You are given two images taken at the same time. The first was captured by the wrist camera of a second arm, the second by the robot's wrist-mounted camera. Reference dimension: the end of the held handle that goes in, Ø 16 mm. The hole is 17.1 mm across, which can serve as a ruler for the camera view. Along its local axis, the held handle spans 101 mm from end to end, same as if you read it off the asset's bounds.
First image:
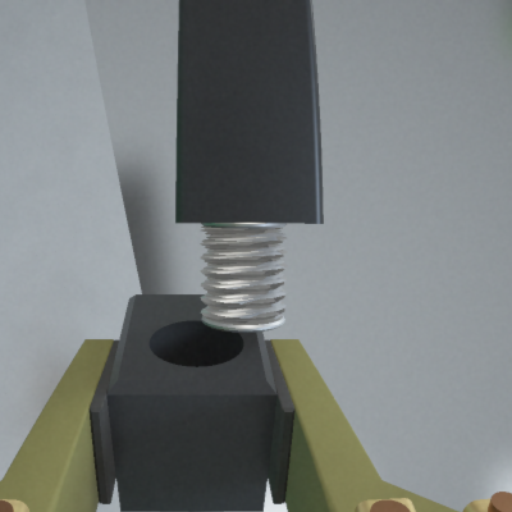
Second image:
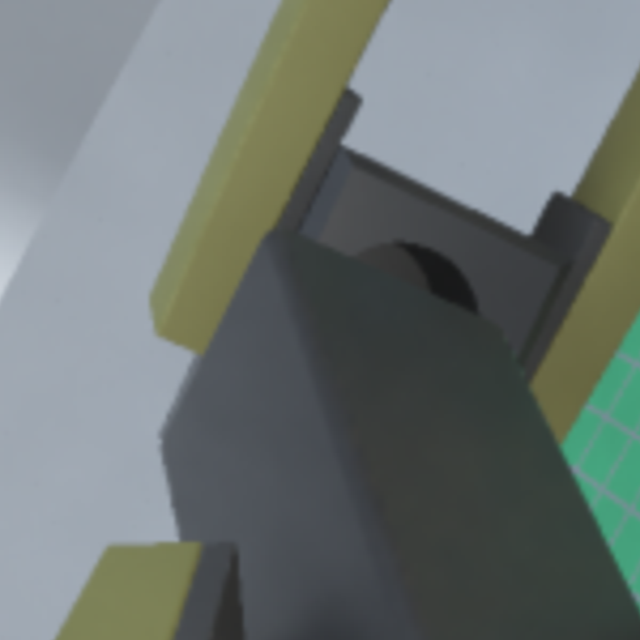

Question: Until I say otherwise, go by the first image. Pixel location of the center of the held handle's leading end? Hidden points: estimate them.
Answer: (243, 322)
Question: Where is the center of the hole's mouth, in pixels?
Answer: (196, 341)
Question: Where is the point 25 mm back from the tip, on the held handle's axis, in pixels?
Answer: (243, 186)
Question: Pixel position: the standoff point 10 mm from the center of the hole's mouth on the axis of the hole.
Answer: (196, 291)
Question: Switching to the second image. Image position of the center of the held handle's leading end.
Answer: (309, 328)
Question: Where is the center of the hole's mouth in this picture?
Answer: (398, 326)
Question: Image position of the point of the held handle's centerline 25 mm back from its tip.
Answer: (340, 416)
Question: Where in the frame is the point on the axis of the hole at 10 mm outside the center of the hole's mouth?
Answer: (423, 335)
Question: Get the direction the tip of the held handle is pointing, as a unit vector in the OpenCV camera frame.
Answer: [-0.16, -0.46, 0.87]
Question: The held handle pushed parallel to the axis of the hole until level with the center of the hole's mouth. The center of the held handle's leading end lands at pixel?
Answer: (305, 326)
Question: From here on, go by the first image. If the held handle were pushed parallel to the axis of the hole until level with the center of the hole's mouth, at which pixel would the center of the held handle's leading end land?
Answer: (242, 331)
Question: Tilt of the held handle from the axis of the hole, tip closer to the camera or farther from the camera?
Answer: closer
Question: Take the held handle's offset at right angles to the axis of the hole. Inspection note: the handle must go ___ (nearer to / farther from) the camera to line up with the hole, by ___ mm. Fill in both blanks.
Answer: Nearer to, 4.4 mm
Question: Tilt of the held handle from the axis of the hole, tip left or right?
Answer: right
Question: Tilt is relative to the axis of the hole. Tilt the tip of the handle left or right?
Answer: Left
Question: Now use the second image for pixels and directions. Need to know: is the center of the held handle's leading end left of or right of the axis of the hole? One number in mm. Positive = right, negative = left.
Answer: -9.5
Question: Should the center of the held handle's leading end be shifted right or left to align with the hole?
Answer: right
